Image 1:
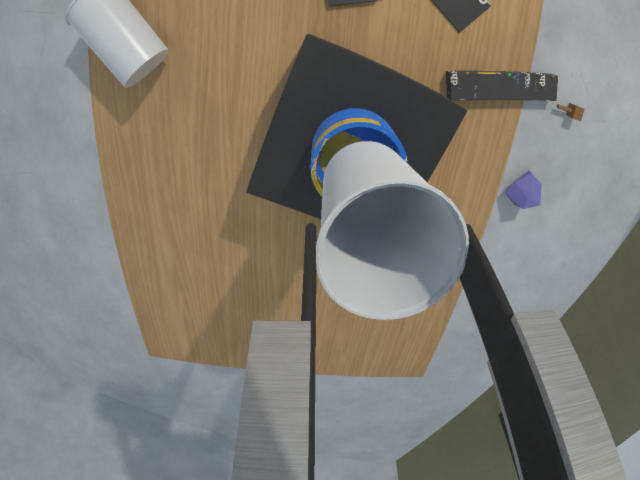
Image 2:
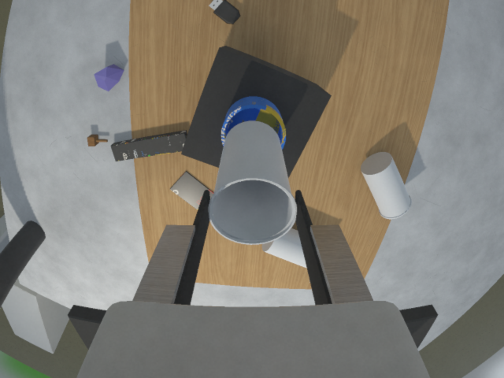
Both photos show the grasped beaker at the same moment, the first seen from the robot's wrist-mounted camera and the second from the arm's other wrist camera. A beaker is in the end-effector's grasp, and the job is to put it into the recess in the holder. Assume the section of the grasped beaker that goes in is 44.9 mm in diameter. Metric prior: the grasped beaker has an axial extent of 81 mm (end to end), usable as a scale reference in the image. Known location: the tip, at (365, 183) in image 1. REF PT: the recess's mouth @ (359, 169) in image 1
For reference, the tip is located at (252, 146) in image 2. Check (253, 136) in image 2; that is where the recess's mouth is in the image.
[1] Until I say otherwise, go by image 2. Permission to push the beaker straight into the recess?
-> No. Tilt the beaker's tail end 7.1° toward the viewer, pivoting on its tip. Then slide it straight in.

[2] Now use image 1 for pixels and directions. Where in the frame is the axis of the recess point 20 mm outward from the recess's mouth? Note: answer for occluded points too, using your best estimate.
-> (363, 183)

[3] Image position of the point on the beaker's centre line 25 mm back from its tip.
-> (372, 199)

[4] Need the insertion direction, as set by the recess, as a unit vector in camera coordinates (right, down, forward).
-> [0.00, -0.54, 0.84]

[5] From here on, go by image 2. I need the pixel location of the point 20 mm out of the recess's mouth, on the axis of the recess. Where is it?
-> (253, 144)

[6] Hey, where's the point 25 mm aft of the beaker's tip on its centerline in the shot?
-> (252, 163)

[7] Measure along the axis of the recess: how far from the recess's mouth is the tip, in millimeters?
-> 22 mm

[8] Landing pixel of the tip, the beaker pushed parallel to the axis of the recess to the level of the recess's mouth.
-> (252, 137)

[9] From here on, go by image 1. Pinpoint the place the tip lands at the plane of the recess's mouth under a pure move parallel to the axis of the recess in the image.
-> (361, 167)
